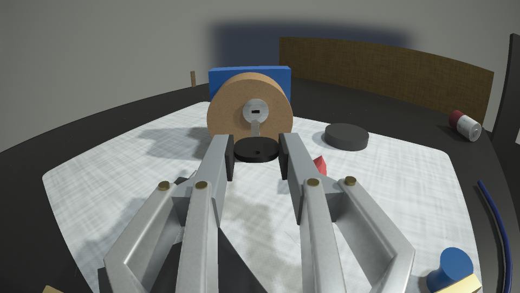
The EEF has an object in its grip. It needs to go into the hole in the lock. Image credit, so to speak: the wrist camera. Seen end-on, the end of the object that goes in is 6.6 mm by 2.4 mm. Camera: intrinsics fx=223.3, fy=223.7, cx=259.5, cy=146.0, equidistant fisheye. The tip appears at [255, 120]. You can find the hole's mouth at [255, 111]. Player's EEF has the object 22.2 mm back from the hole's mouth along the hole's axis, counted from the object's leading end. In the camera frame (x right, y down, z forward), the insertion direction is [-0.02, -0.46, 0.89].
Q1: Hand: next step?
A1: It's lined up and straight, so push it straight in.

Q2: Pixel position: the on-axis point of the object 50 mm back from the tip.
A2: [256, 152]

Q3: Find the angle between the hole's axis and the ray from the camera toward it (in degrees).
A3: 18°

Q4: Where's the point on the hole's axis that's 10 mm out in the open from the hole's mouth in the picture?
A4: [255, 115]

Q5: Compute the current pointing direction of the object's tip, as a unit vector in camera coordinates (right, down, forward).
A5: [-0.03, -0.46, 0.89]

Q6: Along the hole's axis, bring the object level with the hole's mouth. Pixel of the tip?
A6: [255, 111]

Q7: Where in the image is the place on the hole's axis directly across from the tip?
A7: [255, 120]

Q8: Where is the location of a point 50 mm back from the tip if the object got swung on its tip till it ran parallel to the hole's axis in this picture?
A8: [255, 152]
